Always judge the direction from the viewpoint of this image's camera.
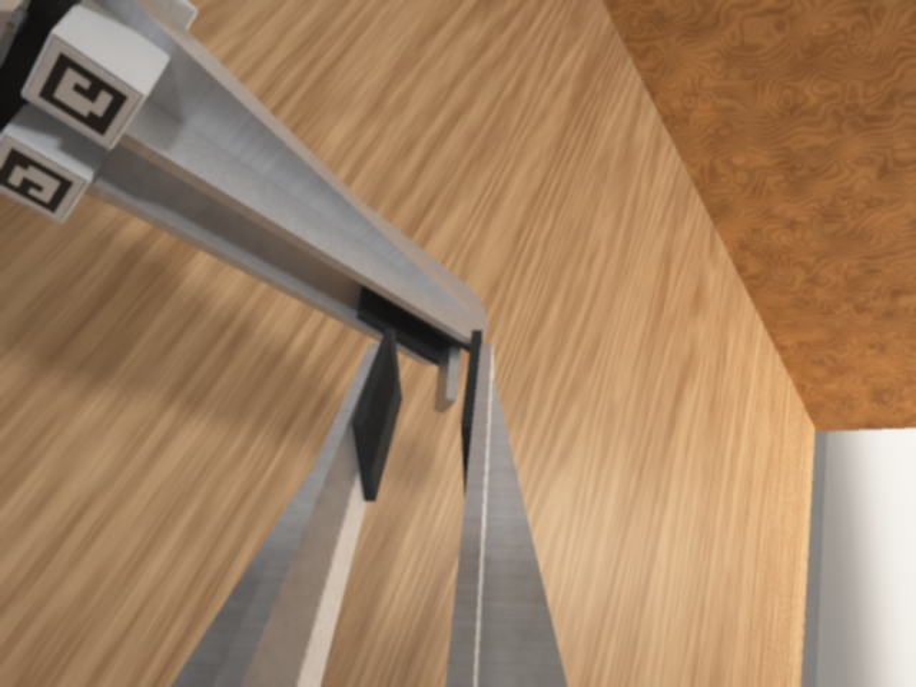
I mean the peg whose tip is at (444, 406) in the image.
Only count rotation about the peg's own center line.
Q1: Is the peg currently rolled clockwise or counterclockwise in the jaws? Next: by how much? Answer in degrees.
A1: 18.1° counterclockwise

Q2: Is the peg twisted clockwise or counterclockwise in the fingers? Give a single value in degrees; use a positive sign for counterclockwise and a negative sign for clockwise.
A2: 18.1
